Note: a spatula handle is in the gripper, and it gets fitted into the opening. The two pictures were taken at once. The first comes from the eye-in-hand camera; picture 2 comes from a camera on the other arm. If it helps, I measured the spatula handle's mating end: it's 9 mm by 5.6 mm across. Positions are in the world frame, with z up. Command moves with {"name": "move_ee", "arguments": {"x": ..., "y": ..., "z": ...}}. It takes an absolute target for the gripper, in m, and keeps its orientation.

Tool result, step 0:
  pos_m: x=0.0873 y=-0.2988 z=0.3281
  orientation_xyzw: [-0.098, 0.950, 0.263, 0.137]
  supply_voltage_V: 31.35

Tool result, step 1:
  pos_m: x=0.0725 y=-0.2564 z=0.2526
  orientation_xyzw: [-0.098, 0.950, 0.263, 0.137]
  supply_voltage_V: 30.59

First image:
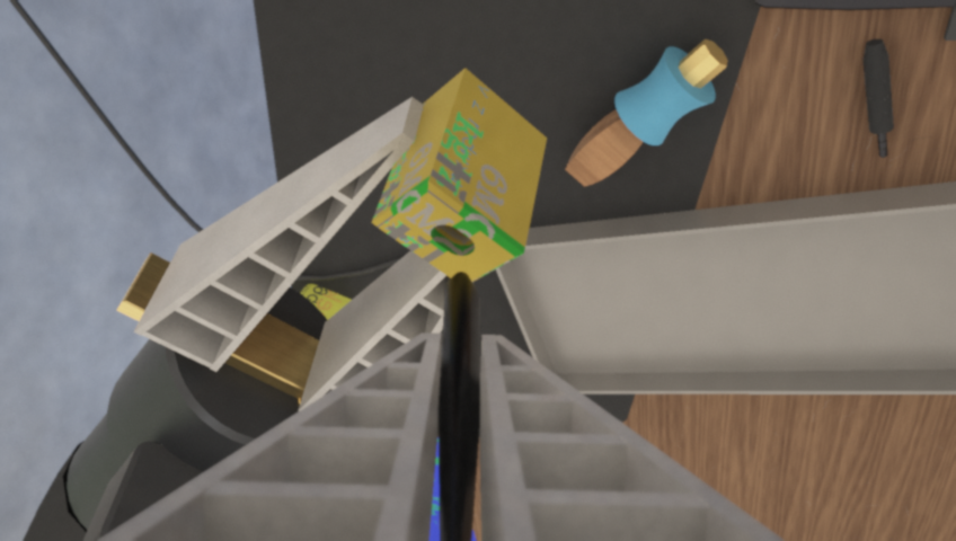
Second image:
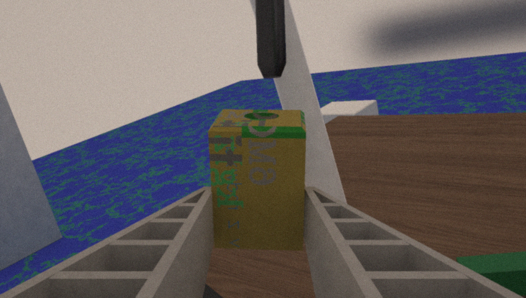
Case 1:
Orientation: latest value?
[-0.098, 0.950, 0.263, 0.137]

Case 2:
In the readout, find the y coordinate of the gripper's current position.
-0.2564 m
